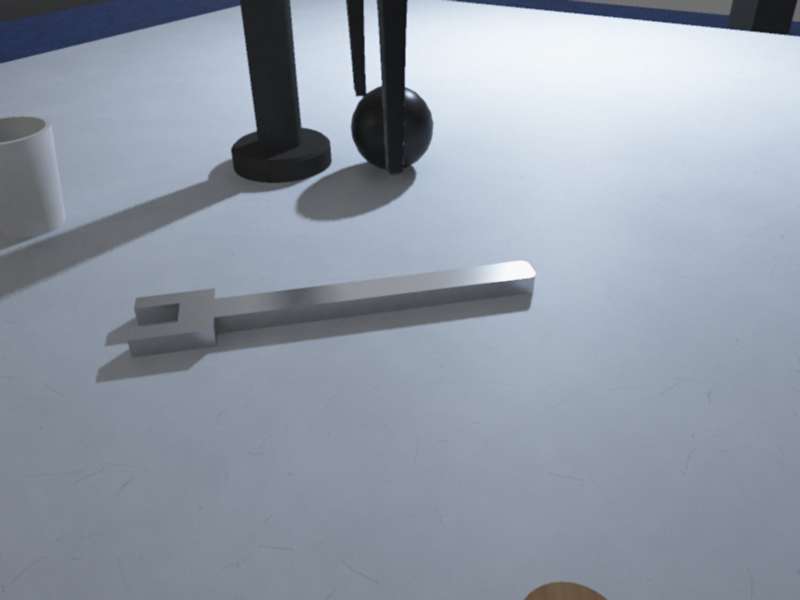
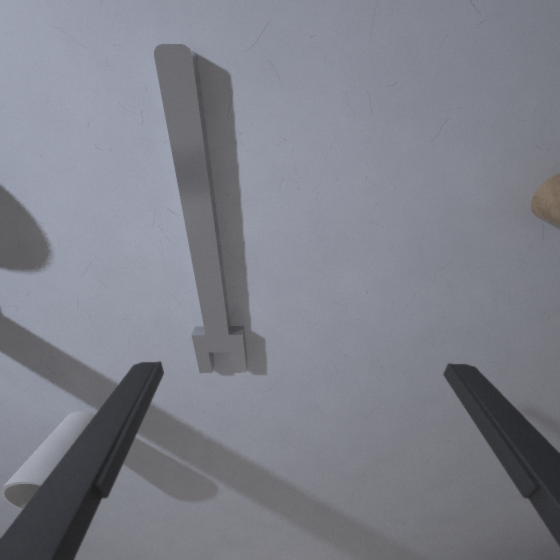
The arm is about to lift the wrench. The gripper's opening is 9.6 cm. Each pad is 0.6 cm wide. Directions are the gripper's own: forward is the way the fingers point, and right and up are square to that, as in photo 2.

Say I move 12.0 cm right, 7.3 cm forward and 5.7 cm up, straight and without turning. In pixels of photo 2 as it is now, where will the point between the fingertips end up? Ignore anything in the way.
(553, 164)

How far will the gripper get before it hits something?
All the way

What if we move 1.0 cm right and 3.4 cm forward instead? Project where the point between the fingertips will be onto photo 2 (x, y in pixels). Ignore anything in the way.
(320, 310)

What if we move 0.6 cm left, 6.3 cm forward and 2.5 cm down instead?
(282, 315)

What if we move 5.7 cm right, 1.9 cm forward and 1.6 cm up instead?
(456, 299)

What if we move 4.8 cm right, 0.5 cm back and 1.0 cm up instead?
(463, 355)

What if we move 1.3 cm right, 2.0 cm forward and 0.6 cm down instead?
(332, 340)

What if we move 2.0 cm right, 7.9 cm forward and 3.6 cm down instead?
(322, 314)

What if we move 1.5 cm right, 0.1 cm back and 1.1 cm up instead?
(355, 347)
